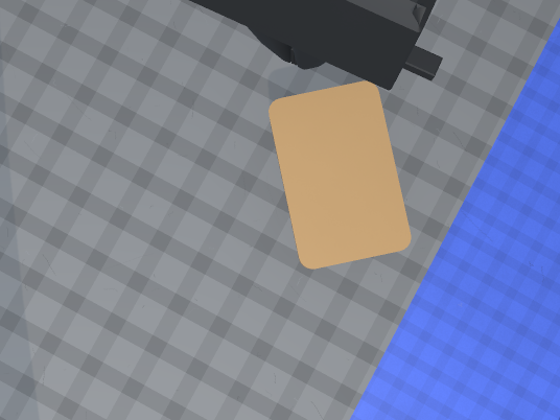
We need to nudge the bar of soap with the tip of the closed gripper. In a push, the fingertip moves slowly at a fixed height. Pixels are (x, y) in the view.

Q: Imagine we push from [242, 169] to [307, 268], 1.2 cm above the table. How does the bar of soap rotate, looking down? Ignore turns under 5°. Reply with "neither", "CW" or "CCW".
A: CCW
